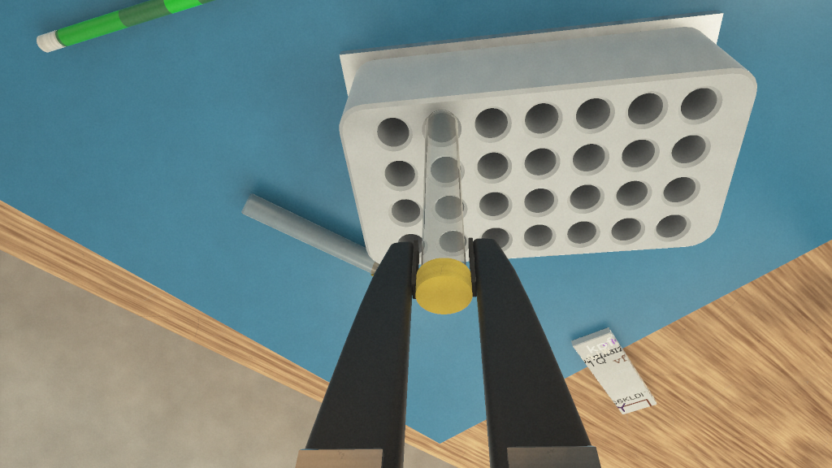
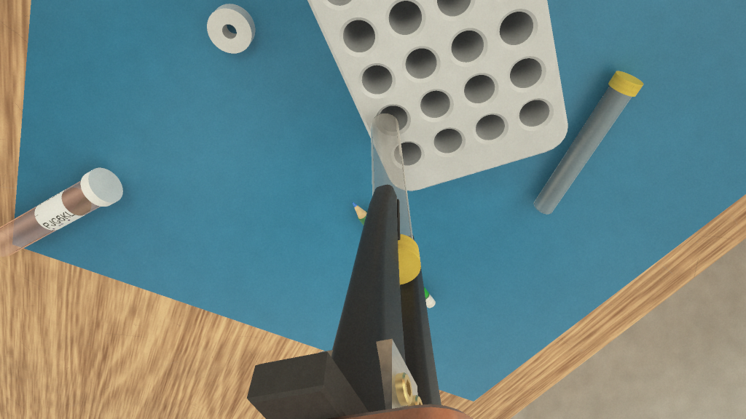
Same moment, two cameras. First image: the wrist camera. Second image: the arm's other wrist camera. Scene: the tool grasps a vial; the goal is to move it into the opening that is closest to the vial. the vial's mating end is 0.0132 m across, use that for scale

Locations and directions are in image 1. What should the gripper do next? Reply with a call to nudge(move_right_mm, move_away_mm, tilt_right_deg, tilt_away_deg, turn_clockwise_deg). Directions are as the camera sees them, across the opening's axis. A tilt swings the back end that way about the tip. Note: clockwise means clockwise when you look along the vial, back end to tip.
nudge(0.0, 4.2, 0, -3, 0)
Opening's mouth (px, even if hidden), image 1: (441, 129)
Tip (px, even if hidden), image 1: (441, 123)
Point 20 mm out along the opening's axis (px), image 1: (442, 153)
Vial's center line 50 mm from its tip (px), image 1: (442, 196)
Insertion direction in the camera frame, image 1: [0.03, -0.62, 0.78]
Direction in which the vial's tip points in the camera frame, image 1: [0.03, -0.66, 0.75]
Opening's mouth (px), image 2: (393, 120)
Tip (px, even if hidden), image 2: (384, 125)
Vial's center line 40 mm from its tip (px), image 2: (388, 171)
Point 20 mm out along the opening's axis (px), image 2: (393, 141)
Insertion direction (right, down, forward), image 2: [0.03, -0.62, 0.78]
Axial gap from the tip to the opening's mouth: 2 mm
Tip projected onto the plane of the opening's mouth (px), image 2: (384, 122)
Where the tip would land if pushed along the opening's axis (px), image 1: (441, 120)
